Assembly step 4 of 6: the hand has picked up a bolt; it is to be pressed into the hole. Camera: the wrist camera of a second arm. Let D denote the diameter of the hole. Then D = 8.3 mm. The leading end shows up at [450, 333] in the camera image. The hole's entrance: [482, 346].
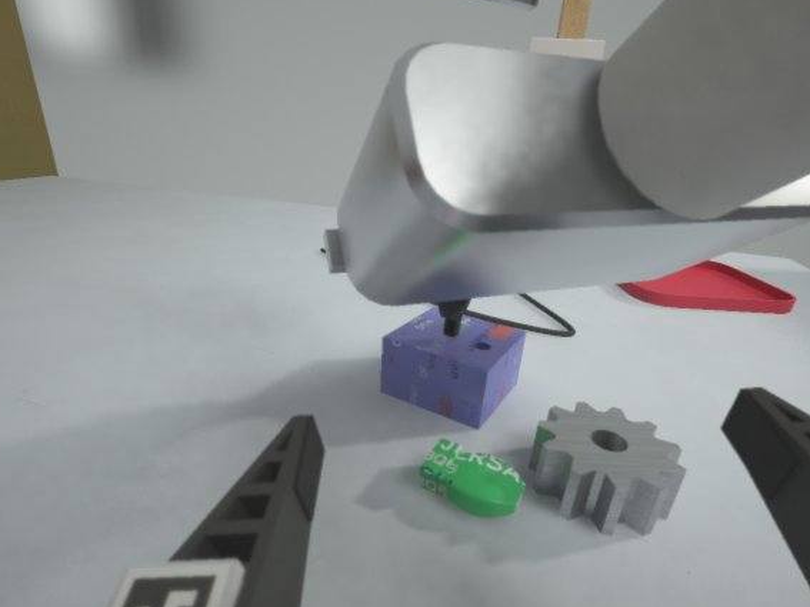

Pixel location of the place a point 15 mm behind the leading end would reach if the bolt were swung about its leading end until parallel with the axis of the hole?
[454, 303]
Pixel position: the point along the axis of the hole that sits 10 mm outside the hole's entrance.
[485, 326]
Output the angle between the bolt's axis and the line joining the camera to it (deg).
65°
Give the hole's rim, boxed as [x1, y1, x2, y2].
[473, 342, 491, 350]
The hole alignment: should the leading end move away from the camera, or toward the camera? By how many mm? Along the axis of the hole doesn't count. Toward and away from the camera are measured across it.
toward, 1 mm
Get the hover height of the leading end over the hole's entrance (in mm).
4 mm
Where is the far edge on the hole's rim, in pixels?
[482, 342]
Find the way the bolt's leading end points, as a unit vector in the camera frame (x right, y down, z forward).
[-0.12, 0.89, 0.45]
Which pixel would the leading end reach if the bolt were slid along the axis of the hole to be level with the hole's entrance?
[449, 341]
